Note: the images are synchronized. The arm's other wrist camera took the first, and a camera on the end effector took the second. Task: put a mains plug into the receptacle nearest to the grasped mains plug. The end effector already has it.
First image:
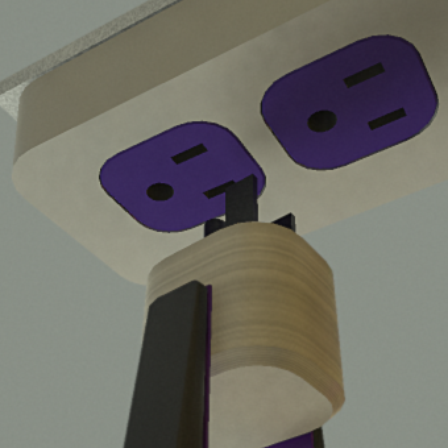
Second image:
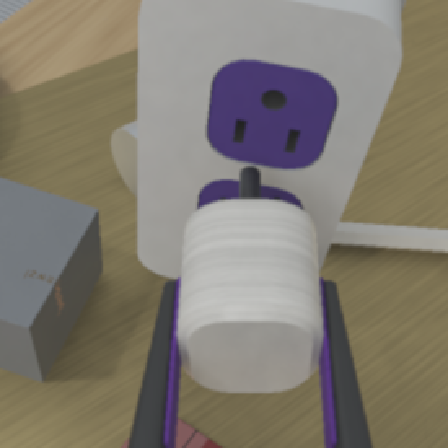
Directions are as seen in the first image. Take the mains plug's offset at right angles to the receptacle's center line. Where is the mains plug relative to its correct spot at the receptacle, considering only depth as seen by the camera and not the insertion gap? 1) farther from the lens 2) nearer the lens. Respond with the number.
2
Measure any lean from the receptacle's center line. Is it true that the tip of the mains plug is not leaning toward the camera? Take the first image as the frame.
Yes
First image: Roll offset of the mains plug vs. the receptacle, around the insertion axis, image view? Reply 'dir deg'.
ccw 8.2
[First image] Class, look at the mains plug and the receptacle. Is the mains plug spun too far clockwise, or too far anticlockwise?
anticlockwise
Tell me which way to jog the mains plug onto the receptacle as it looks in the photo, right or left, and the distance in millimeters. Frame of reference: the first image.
Left, 10.7 millimeters
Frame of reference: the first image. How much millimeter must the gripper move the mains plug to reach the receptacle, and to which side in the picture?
10.7 mm to the left
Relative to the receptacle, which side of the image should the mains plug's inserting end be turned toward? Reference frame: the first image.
Left
